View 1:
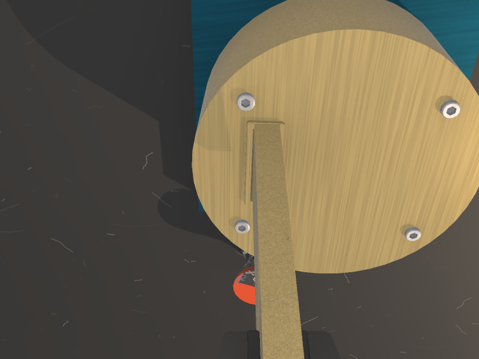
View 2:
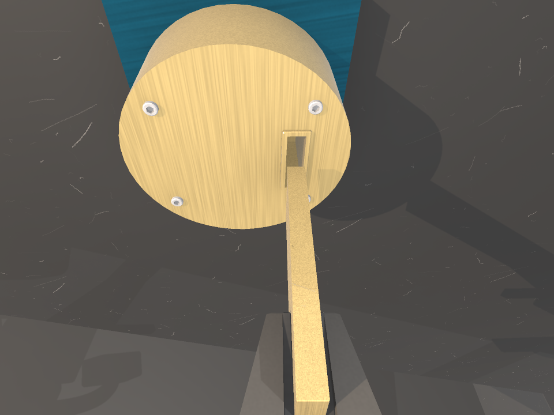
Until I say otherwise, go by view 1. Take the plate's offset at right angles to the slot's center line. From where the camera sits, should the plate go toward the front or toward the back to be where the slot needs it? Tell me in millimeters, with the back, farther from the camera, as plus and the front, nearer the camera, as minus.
+7.8 mm

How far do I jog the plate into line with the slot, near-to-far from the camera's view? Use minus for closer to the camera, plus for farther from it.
+7.8 mm

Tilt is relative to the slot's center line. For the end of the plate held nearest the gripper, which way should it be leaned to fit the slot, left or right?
left

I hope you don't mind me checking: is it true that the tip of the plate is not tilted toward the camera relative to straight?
No

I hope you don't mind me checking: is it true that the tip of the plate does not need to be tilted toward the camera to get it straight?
Yes

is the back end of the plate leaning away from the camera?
yes
